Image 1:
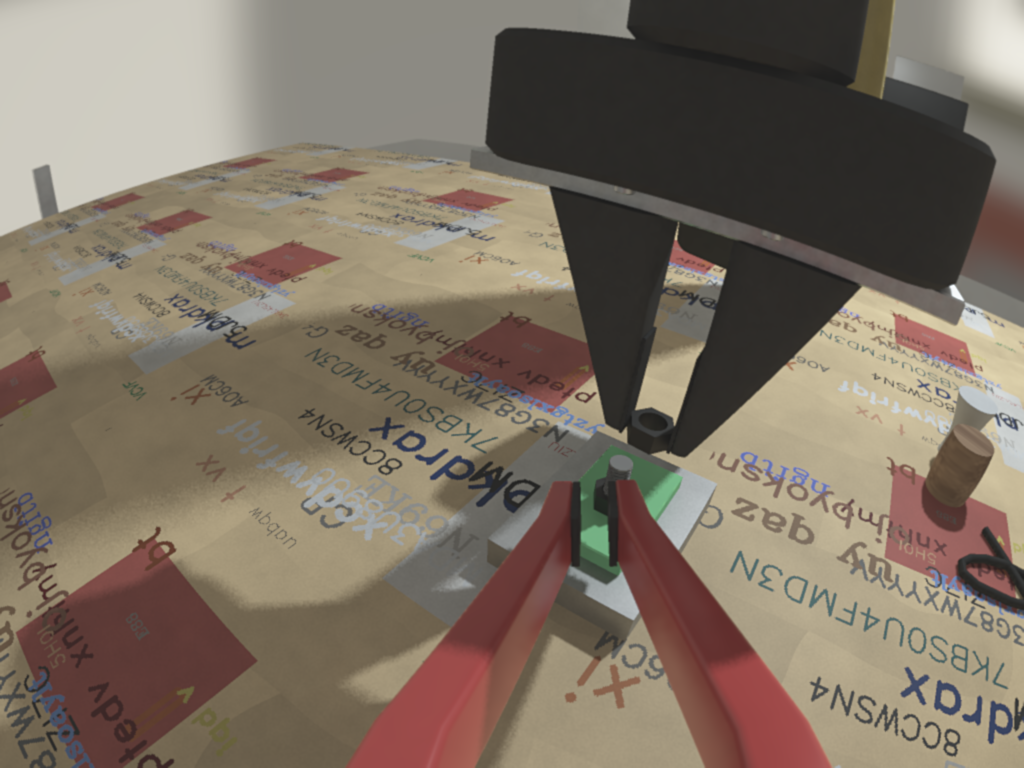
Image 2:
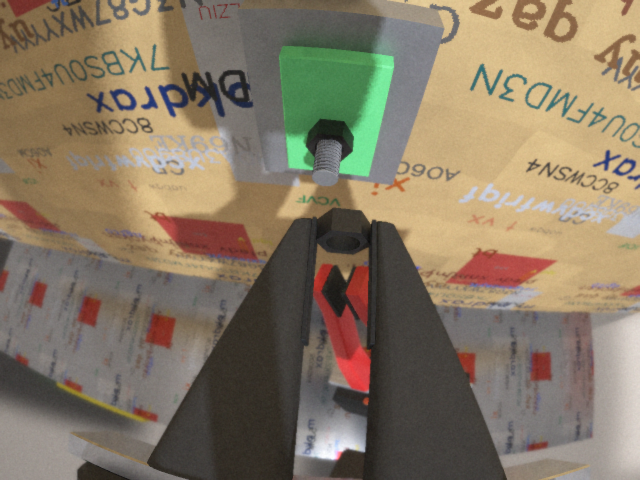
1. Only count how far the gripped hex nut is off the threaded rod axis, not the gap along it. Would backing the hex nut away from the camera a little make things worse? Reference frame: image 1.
No
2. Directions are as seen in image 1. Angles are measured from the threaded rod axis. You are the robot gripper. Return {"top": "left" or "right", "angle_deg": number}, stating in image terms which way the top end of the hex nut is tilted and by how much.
{"top": "right", "angle_deg": 3}
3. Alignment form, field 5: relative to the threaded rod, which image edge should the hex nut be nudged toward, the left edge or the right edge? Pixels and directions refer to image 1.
Left edge
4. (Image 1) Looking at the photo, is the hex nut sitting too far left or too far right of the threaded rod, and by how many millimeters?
Too far right, 6 mm
